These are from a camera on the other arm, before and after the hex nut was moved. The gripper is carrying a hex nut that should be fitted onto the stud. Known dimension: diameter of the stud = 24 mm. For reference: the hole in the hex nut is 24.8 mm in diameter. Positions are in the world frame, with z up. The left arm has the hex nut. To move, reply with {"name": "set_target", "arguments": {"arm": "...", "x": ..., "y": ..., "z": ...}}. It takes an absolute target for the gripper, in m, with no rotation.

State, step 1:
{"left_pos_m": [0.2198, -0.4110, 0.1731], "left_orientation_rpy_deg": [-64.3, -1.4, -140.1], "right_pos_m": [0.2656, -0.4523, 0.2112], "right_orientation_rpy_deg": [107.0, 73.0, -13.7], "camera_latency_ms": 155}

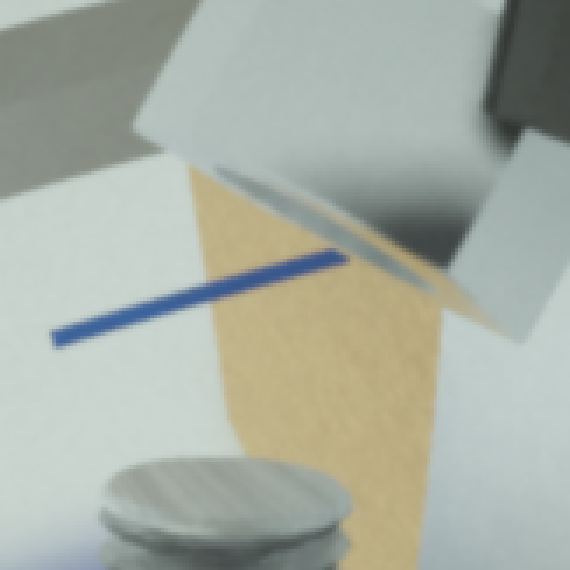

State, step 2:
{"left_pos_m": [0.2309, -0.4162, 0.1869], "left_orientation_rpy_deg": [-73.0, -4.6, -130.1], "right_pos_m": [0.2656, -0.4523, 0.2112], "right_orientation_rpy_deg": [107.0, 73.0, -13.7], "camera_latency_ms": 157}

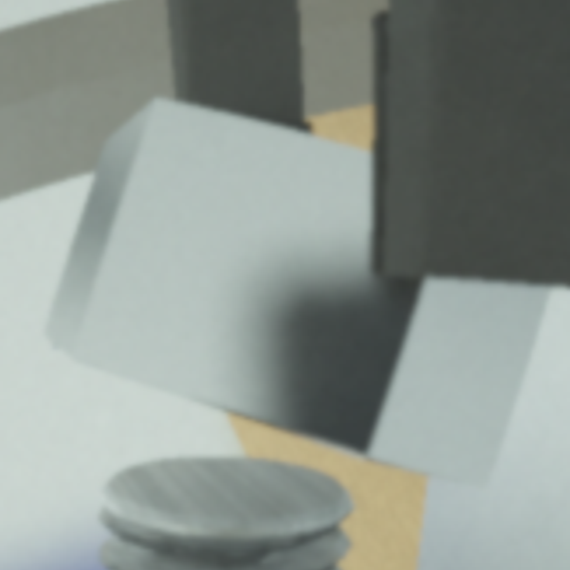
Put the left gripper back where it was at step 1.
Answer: {"name": "set_target", "arguments": {"arm": "left", "x": 0.2198, "y": -0.4110, "z": 0.1731}}

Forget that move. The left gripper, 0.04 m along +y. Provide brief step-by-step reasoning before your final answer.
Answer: Now at [0.2309, -0.4162, 0.1869]
Move by [0.0000, 0.0400, 0.0000]
x: 0.2309 + 0.0000 = 0.2309
y: -0.4162 + 0.0400 = -0.3762
z: 0.1869 + 0.0000 = 0.1869
Final answer: {"name": "set_target", "arguments": {"arm": "left", "x": 0.2309, "y": -0.3762, "z": 0.1869}}

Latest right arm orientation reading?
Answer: [107.0, 73.0, -13.7]
